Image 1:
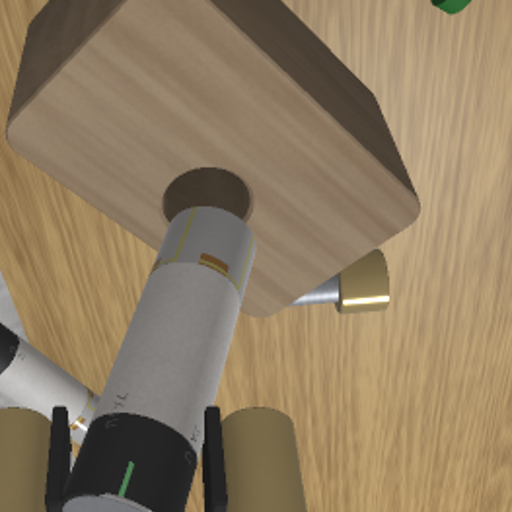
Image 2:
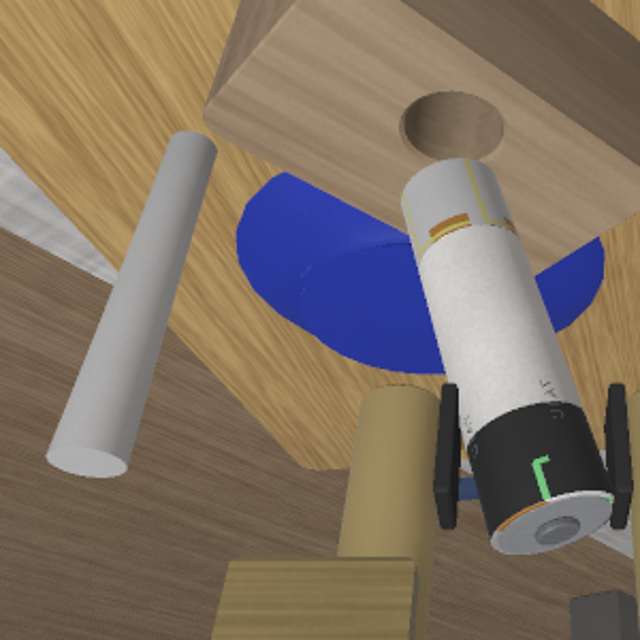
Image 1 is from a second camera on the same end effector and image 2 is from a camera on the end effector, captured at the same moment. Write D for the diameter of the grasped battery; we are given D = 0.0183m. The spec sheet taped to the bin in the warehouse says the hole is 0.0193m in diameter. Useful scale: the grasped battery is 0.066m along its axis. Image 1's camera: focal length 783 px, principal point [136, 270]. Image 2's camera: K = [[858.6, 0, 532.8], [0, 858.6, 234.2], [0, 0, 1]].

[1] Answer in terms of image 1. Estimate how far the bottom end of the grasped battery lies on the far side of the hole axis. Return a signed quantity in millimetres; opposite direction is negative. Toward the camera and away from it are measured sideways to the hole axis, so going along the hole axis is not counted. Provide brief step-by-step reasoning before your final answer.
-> Image 1: leading end at [211, 240], hole at [206, 205]
Image 2: leading end at [449, 193], hole at [453, 131]
Let g be the gap along the axis, d the offset away from image 1's camera, and s the offset to the right in image 1
s ≈ 0.4 mm
In image 1 it looks 7.1 mm out along the axis: 0.63 g + 0.78 d = 7.1
In image 2 it looks 11.3 mm out along the axis: 0.71 g - 0.68 d + 0.19 s = 11.3
Solving: g = 13.8 mm, d = -2.1 mm
=> -2.1
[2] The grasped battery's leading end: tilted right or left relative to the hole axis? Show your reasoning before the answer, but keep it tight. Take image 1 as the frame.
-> Leading end at [211, 240]
50 mm back along its center line: [143, 443]
If it were straight, that would be at [233, 449]
The difference has a component of 89.9 px left
At about 6.3 px/mm, that's 89.9 / 6.3 = 14.3 mm
Its back end leans asin(14.3 / 50) = 17° that way, so its leading end points right
=> Right
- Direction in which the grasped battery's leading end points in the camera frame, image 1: [0.28, -0.68, 0.68]
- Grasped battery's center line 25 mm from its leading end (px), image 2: [483, 299]
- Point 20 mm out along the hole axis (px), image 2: [447, 212]
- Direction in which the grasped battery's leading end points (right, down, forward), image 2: [-0.28, -0.73, 0.62]
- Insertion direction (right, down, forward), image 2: [0.00, -0.79, 0.62]
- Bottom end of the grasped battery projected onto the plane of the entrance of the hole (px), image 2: [454, 139]
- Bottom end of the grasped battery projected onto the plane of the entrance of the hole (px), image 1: [207, 198]
